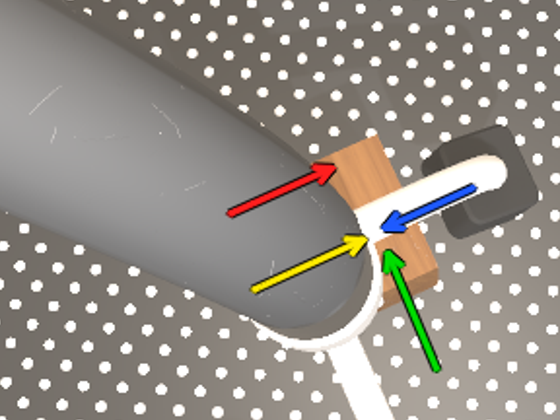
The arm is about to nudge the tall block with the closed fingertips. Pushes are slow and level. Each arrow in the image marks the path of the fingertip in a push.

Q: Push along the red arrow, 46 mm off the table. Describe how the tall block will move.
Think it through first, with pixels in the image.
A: The push goes from (230, 213) to (331, 168).
In the image, it goes mostly right.
The center of mass is at (376, 227).
The push's line passes above the center of mass.
Pushing right, above the center of mass, turns it clockwise.
Answer: It slides, and turns clockwise by about 20° (seen from above).
